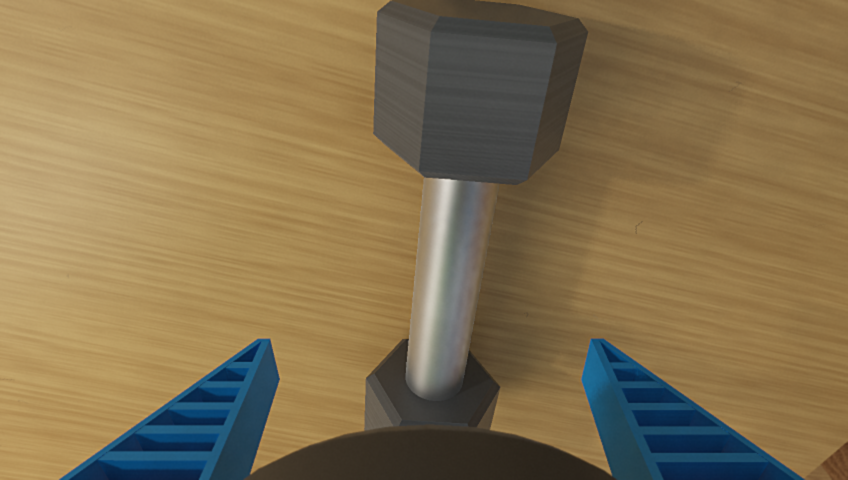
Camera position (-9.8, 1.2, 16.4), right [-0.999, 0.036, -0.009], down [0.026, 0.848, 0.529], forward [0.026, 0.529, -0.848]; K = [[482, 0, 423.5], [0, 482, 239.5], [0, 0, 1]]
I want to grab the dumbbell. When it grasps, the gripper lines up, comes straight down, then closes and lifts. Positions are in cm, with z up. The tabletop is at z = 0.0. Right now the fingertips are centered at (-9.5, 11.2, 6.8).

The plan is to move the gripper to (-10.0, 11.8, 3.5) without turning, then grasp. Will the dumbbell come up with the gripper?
No

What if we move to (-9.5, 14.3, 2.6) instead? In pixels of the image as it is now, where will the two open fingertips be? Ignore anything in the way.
(320, 336) and (544, 336)
